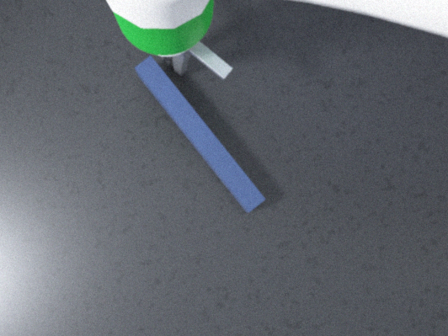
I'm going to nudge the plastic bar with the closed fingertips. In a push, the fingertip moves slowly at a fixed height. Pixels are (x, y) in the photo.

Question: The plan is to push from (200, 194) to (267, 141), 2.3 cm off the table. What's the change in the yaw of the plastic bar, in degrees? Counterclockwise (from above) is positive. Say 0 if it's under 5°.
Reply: 36

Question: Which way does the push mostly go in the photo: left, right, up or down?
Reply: right
